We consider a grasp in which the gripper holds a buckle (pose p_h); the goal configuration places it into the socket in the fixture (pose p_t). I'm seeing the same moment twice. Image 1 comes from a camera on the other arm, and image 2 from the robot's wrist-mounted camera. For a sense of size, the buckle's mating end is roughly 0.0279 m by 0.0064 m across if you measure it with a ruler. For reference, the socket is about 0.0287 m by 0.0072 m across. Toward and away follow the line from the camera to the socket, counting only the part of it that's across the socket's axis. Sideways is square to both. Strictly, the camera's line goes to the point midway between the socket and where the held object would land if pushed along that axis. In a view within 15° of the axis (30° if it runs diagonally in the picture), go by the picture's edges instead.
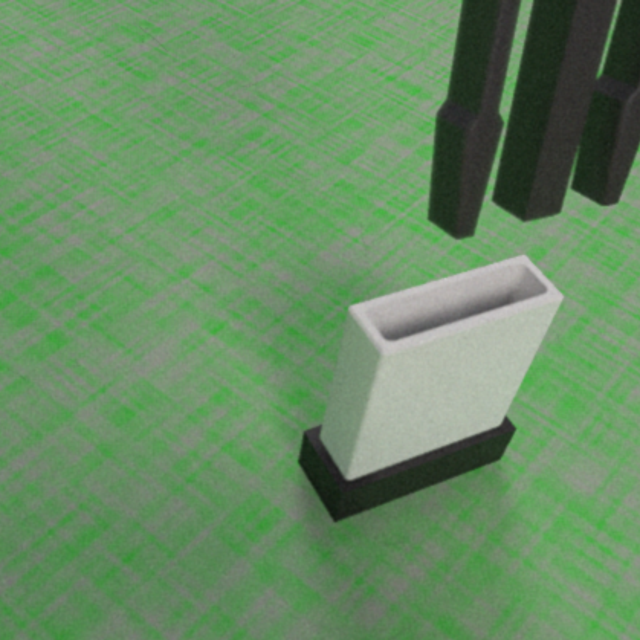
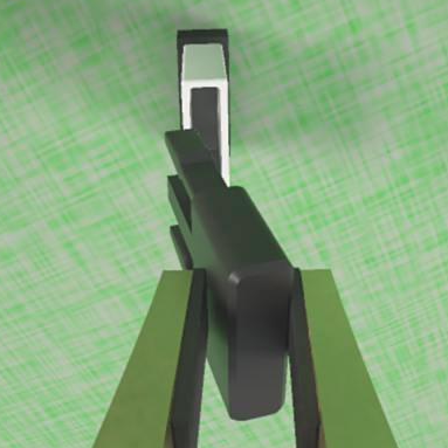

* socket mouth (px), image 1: [458, 300]
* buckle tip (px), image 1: [524, 210]
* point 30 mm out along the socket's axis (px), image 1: [526, 113]
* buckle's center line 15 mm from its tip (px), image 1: [554, 84]
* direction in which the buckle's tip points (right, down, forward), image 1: [-0.01, 0.76, 0.65]
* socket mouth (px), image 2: [206, 144]
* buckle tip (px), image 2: [182, 184]
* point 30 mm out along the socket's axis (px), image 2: [209, 207]
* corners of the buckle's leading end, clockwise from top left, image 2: [164, 131], [195, 127], [198, 231], [169, 236]
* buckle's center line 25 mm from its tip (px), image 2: [213, 253]
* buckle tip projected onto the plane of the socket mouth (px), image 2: [183, 144]
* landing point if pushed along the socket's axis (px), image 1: [478, 325]
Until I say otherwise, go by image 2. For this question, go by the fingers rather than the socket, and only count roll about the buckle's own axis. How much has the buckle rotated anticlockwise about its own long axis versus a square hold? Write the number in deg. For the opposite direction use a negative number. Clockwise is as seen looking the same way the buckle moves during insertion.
-1
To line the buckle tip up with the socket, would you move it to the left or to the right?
right
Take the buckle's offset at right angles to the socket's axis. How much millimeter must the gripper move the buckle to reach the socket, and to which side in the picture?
5 mm to the right
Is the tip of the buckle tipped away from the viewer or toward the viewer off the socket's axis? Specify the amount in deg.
3° toward
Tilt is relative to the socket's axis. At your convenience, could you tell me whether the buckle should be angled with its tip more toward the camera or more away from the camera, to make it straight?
Away
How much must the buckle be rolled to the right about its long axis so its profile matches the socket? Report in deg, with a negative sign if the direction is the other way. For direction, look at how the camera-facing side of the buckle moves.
0
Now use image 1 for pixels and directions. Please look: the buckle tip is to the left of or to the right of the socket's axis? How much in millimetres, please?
4 mm right
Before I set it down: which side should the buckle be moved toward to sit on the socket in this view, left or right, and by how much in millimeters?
Left, 4 millimeters
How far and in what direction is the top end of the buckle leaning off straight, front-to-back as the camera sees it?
11° away from the camera
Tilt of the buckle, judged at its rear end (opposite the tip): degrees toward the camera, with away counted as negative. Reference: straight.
-11°
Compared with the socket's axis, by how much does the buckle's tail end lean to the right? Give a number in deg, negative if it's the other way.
-8
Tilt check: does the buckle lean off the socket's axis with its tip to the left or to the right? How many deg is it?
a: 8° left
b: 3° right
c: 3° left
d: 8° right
d
